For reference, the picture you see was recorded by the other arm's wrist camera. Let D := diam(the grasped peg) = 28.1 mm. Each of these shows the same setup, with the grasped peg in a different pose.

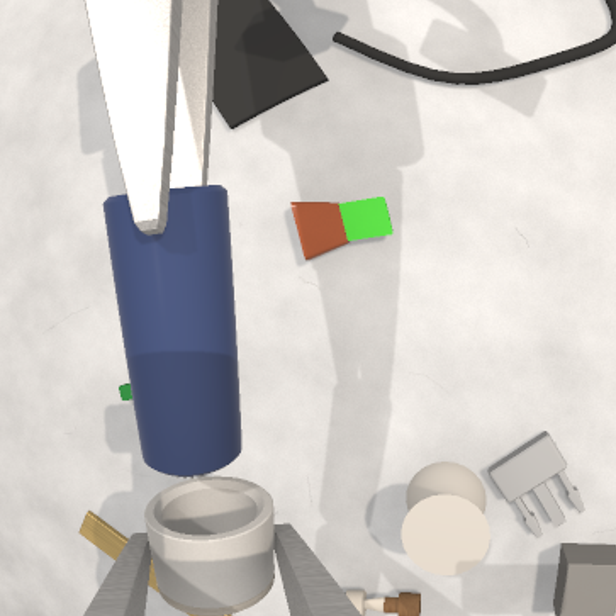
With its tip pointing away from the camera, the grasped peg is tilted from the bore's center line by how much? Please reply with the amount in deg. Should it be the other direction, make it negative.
6
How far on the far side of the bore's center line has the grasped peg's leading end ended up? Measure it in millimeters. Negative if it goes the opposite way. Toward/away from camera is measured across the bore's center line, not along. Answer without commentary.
3

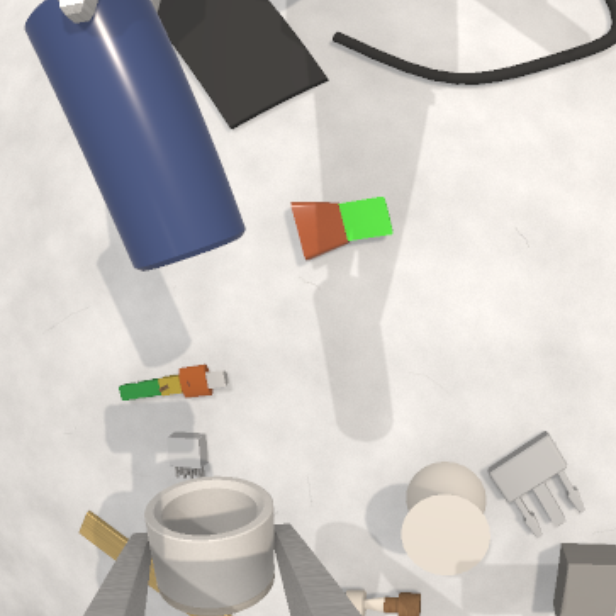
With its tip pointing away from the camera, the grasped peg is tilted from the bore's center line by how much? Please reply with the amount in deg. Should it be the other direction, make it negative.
4
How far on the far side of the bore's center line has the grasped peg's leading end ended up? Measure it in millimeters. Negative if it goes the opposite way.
0

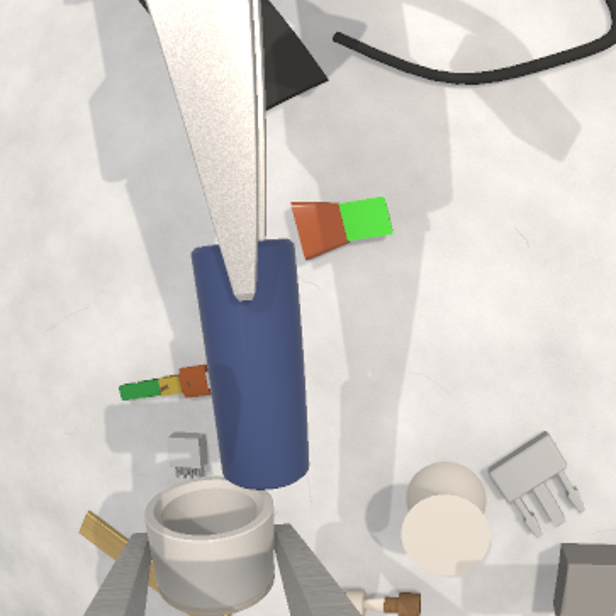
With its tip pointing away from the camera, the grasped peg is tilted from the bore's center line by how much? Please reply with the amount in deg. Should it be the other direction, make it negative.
1
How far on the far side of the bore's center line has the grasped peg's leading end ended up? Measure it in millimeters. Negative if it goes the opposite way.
19

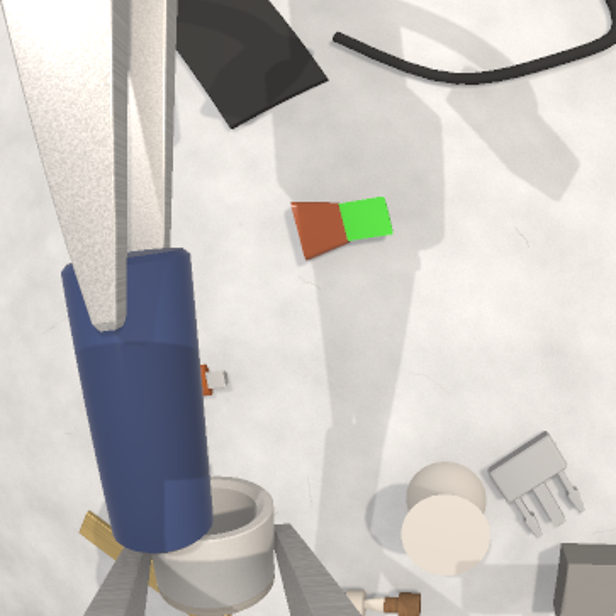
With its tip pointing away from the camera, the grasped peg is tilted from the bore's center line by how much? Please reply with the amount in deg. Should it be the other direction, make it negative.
3
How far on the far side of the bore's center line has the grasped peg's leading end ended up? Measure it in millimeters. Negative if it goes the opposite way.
-10

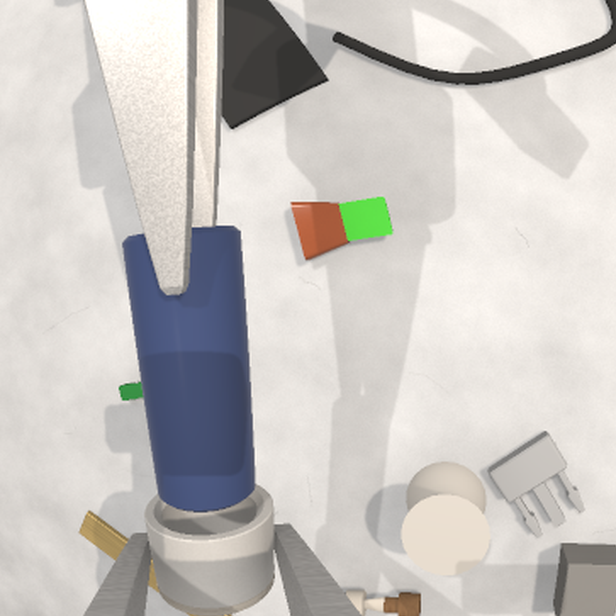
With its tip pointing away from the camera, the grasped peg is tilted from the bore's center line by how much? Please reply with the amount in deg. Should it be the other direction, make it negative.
0
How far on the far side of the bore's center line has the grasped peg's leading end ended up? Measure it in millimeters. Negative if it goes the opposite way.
0

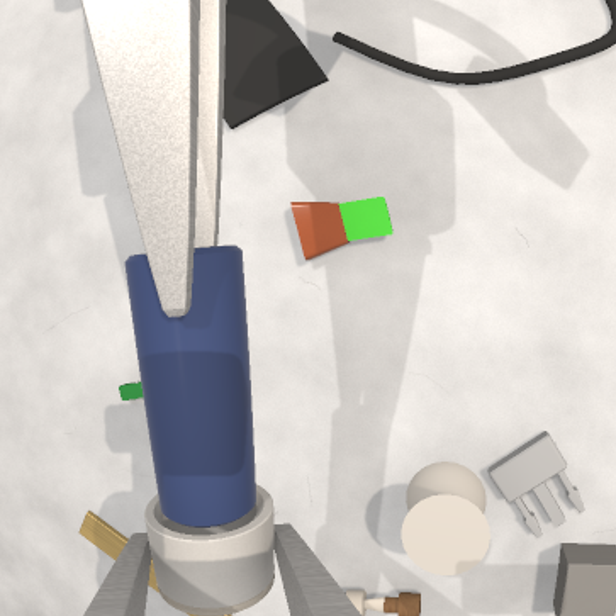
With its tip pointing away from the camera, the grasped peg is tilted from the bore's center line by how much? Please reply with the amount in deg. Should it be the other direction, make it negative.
0
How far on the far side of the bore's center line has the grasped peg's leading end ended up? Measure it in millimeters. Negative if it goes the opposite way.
0

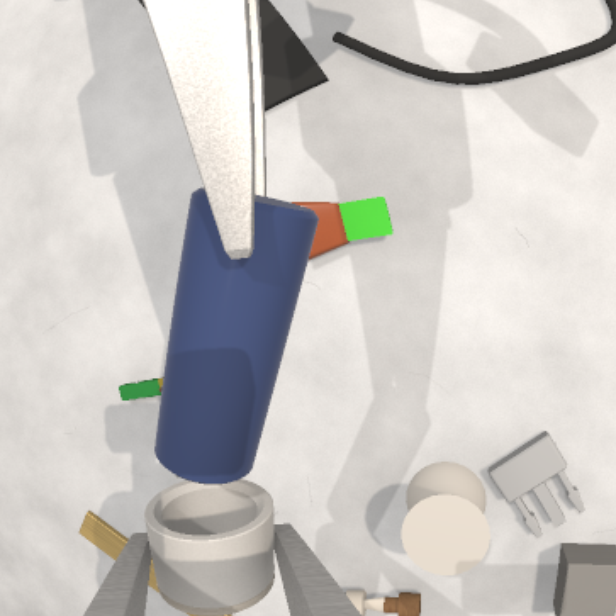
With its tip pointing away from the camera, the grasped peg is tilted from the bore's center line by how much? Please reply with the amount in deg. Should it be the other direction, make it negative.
11
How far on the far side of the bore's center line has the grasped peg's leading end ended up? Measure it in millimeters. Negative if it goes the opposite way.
2

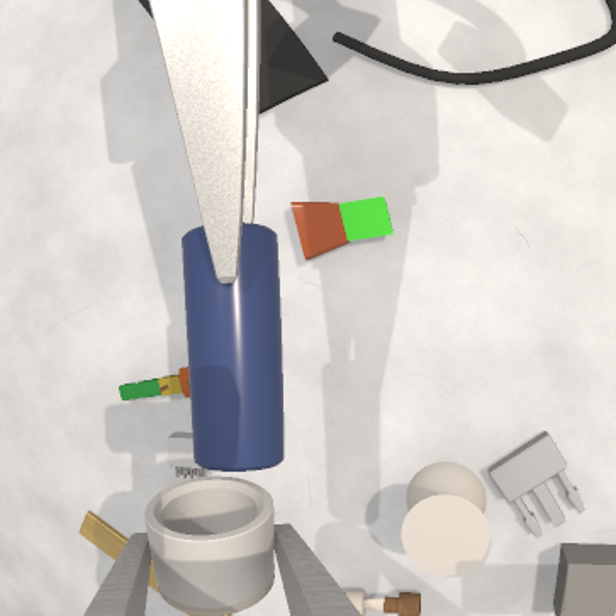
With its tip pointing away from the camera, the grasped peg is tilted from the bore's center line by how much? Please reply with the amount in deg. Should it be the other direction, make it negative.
-13
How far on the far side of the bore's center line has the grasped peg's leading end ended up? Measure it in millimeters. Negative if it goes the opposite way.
15
